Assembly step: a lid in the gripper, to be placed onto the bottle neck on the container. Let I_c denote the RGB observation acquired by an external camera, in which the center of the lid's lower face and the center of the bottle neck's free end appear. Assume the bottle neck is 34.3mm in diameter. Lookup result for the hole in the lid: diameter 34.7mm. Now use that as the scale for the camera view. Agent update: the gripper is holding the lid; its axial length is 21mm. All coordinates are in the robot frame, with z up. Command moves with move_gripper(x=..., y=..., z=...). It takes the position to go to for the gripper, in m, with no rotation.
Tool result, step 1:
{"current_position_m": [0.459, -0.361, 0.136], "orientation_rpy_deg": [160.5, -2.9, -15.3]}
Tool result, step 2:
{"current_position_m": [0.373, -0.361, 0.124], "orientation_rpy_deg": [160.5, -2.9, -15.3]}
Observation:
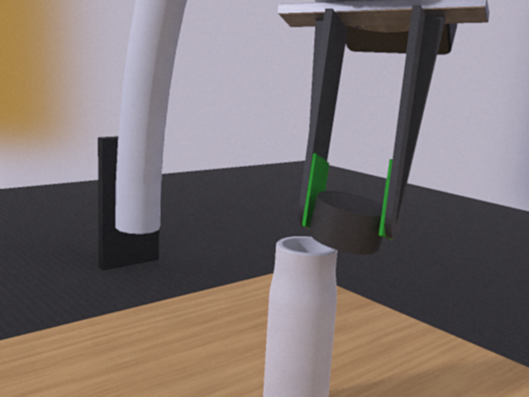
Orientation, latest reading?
[160.5, -2.9, -15.3]
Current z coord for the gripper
0.124 m
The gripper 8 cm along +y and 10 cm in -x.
move_gripper(x=0.273, y=-0.281, z=0.124)
